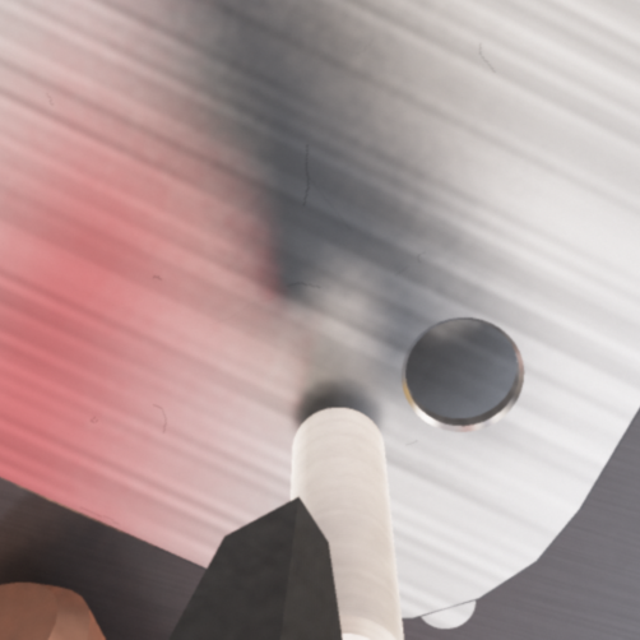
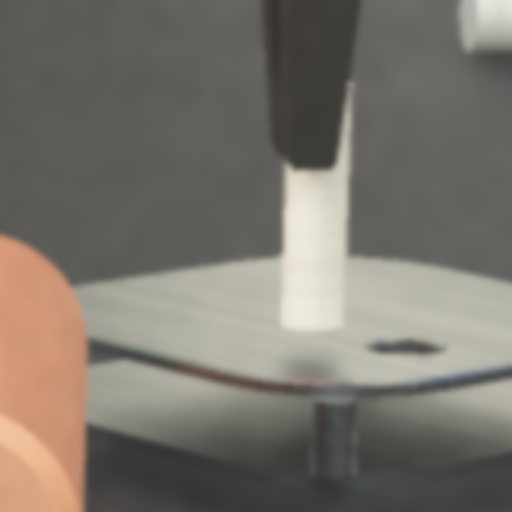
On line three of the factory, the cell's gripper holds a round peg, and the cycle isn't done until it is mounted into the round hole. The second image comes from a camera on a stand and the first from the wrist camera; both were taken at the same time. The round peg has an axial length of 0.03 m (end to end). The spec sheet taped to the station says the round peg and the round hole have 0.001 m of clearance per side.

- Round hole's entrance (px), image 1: (462, 375)
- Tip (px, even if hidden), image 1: (338, 446)
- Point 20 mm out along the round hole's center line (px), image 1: (493, 494)
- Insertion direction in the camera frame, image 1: [0.00, -0.24, 0.97]
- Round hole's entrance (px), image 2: (405, 347)
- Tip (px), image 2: (311, 330)
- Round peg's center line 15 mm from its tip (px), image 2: (316, 205)
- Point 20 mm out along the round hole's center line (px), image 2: (412, 182)
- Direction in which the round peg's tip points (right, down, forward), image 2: [-0.06, 0.99, 0.12]
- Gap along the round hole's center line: 2.1 mm
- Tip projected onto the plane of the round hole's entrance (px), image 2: (311, 347)
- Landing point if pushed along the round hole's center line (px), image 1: (338, 434)

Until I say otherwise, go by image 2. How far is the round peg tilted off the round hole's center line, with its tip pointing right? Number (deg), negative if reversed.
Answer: 0

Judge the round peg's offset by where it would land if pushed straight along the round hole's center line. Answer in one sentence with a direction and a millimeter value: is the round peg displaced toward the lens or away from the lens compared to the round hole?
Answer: It is displaced 1.5 mm toward the lens.

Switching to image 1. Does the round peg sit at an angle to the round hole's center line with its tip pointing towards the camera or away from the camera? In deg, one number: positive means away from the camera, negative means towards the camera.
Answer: 0
